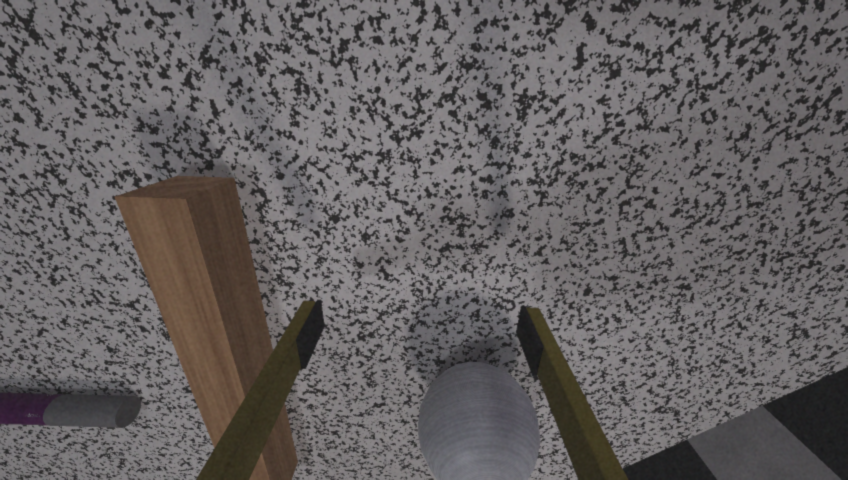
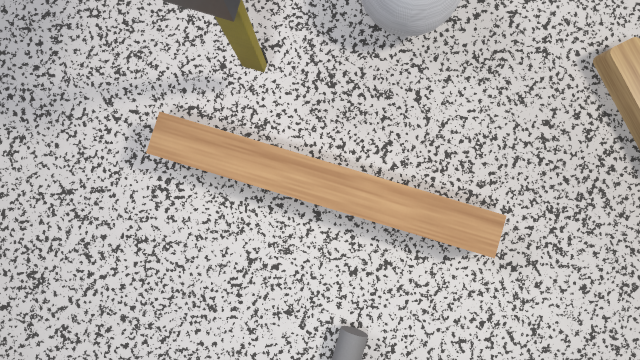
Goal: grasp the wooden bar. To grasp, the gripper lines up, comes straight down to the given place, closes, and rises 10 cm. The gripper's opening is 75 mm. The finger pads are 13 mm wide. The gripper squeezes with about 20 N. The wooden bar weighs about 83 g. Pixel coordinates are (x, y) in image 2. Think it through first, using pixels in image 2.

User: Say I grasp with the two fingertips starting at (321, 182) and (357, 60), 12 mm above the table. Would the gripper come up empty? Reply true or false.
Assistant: Way in: a finger hits the wooden bar at (331, 186).
Answer: true
